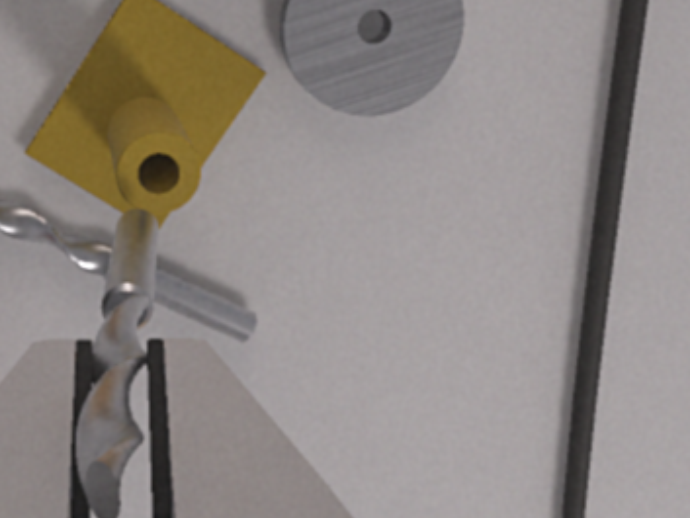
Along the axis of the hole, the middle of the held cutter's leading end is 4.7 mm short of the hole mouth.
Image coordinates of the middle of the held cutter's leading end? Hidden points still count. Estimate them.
[137, 227]
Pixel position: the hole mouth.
[158, 173]
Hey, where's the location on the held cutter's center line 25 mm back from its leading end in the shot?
[131, 276]
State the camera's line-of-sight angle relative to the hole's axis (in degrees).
16
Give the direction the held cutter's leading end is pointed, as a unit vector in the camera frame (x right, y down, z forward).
[0.06, -0.28, 0.96]
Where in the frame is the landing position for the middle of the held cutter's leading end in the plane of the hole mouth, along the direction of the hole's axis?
[135, 219]
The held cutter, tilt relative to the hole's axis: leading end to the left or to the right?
Right
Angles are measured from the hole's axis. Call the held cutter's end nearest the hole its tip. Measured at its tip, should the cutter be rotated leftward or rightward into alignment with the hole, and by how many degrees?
Leftward, 7°
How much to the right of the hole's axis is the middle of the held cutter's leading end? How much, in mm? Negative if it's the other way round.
-6.8
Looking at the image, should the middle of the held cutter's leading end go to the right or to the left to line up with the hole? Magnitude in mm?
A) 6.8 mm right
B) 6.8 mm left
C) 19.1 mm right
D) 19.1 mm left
A
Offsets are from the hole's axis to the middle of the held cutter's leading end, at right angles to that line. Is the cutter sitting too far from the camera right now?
Yes
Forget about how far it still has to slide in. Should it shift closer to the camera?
Yes
